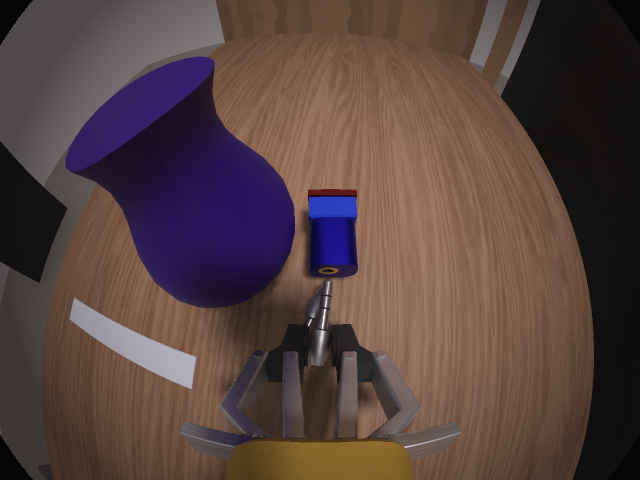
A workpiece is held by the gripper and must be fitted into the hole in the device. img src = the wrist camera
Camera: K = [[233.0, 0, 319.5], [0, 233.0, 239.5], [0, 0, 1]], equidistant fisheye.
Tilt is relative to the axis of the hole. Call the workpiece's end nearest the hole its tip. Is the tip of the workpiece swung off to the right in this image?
Yes.

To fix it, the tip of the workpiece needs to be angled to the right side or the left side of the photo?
It needs to be angled to the left side.

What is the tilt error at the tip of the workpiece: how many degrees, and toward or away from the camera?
3.4° toward the camera

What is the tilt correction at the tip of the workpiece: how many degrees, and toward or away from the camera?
3.4° away from the camera

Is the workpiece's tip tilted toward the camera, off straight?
Yes.
